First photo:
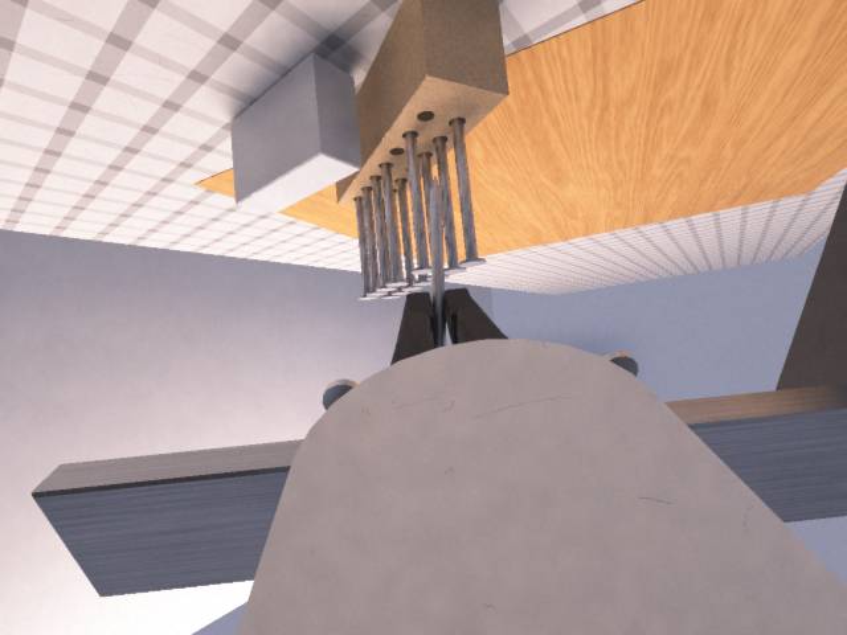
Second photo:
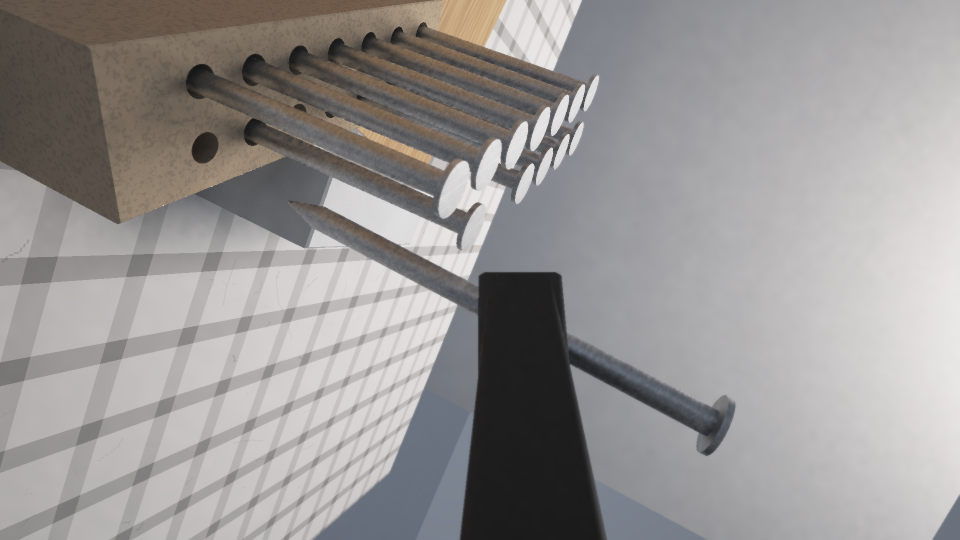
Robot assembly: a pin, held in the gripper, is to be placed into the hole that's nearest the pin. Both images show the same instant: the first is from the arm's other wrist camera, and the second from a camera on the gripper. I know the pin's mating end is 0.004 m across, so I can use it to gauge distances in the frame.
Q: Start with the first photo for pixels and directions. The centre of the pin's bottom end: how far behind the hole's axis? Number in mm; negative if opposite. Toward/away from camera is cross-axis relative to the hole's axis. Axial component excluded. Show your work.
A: The first photo: tip at (435, 176), hole at (425, 116)
The second photo: tip at (289, 201), hole at (205, 148)
Let g be the gap along the axis, d the offset away from the first photo's camera, and s the offset to the right in the first photo
s ≈ 1.0 mm
In the first photo it looks 17.0 mm out along the axis: 0.86 g + 0.51 d = 17.0
In the second photo it looks 2.2 mm across the axis (down is positive): -0.92 d - 0.4 s = 2.2
Solving: g = 21.4 mm, d = -2.8 mm
So: -2.8

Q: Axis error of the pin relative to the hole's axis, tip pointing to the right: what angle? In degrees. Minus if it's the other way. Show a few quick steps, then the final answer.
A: Tip at (435, 176)
50 mm back along its center line: (439, 335)
If it were straight, that would be at (451, 335)
The difference has a component of 12.0 px to the left
At about 3.29 px/mm, that's 12.0 / 3.29 = 3.6 mm
Its back end leans asin(3.6 / 50) = 4° that way, so its tip points to the right
So: 4
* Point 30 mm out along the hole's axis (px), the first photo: (435, 206)
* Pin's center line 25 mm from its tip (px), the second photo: (417, 269)
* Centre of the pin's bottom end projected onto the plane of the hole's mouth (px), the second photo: (191, 155)
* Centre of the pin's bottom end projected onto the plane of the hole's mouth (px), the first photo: (428, 110)

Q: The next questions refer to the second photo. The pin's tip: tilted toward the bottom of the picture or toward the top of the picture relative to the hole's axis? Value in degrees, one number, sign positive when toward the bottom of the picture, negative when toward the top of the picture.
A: -2

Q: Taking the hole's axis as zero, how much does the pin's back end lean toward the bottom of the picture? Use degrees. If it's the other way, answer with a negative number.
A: 2
